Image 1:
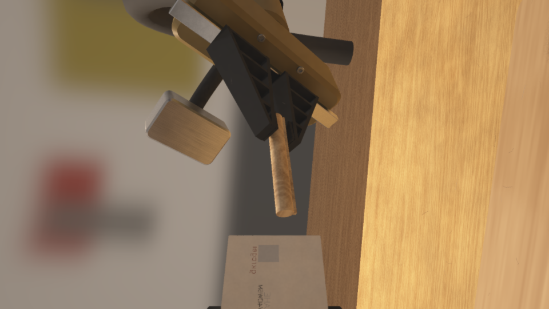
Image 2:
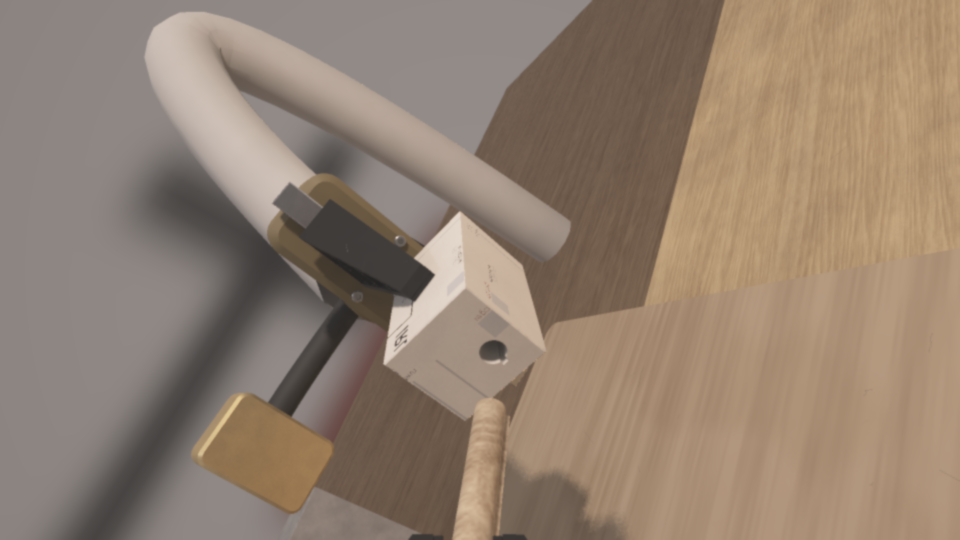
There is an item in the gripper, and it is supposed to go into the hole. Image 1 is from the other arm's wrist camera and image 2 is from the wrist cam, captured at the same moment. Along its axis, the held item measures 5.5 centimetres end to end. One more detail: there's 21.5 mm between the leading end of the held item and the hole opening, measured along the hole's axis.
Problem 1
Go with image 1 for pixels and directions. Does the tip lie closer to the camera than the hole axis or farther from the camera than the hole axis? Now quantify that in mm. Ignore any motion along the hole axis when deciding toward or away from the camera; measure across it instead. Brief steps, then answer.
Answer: Image 1: tip at (285, 213), hole at (285, 264)
Image 2: tip at (490, 409), hole at (493, 352)
Let g be the gap along the axis, d the offset away from image 1's camera, and s the offset to the right in image 1
s ≈ 0.3 mm
In image 1 it looks 21.1 mm out along the axis: 0.91 g - 0.4 d = 21.1
In image 2 it looks -2.7 mm across the axis (right is positive): 0.8 d + 0.6 s = -2.7
Solving: g = 21.6 mm, d = -3.6 mm
Answer: 3.6 mm closer
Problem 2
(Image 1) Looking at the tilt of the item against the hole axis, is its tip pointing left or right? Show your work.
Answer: Tip at (285, 213)
30 mm back along its center line: (278, 156)
If it were straight, that would be at (283, 162)
The difference has a component of 4.7 px left
At about 2.01 px/mm, that's 4.7 / 2.01 = 2.3 mm
Its rear end leans asin(2.3 / 30) = 4° that way, so its tip points right
Answer: Right
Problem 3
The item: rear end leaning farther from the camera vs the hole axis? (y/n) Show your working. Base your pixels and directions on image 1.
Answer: Tip at (285, 213)
30 mm back along its center line: (278, 156)
If it were straight, that would be at (283, 162)
The difference has a component of 6.4 px closer to the camera
At about 1.33 px/mm, that's 6.4 / 1.33 = 4.8 mm
Its rear end leans asin(4.8 / 30) = 9° that way, so its tip points farther from the camera
Answer: No
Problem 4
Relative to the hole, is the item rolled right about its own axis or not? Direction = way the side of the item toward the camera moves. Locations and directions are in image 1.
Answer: Yes
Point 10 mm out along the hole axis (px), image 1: (285, 241)
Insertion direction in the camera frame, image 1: [0.00, 0.74, -0.68]
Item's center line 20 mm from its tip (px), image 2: (481, 472)
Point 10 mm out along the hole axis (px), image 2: (496, 373)
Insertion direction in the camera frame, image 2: [-0.06, -0.44, 0.89]
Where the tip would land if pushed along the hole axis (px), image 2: (484, 360)
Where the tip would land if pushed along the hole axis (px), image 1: (286, 260)
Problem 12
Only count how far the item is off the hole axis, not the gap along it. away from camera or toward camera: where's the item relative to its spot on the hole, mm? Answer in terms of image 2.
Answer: away from camera, 2.5 mm
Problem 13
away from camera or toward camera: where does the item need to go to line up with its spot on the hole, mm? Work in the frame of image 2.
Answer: toward camera, 2.5 mm
